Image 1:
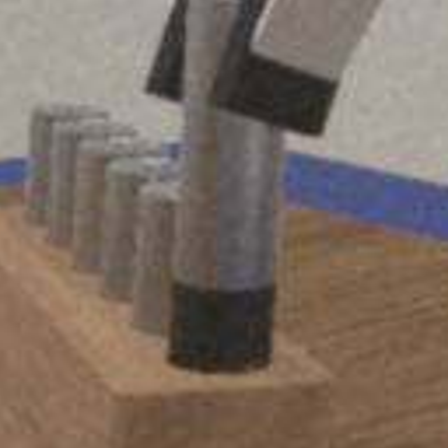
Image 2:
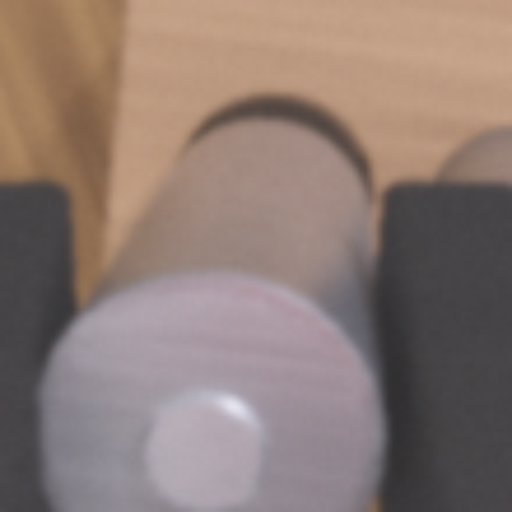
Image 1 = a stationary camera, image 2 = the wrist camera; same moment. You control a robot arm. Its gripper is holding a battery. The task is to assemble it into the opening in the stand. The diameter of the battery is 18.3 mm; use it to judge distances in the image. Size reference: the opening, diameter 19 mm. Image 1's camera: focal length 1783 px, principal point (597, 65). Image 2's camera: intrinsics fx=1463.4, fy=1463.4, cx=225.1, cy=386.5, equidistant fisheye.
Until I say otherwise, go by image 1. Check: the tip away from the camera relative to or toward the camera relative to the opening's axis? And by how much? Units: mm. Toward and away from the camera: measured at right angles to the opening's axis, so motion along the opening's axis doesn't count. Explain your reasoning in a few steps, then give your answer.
Image 1: tip at (220, 353), opening at (219, 359)
Image 2: tip at (271, 194), opening at (274, 191)
Let g be the gap along the axis, d the offset away from image 1's camera, and s the offset to the right in image 1
s ≈ 0.1 mm
In image 1 it looks 1.2 mm out along the axis: 0.96 g + 0.28 d = 1.2
In image 2 it looks -0.2 mm across the axis (right is positive): 0.98 d - 0.2 s = -0.2
Solving: g = 1.3 mm, d = -0.2 mm
Final answer: toward, 0.2 mm
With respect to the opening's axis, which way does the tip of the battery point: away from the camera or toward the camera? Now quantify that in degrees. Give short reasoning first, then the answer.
If it were straight, the battery would be seen about 74° from end-on
It's seen about 74° from end-on
Its rear end leans 74 - 74 = 0°
Final answer: 0°
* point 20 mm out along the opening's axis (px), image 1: (226, 250)
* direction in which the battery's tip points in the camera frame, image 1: [-0.08, 0.99, 0.11]
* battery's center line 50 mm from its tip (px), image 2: (229, 357)
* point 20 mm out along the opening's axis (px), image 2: (261, 240)
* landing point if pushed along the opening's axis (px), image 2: (271, 191)
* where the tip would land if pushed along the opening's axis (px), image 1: (219, 360)
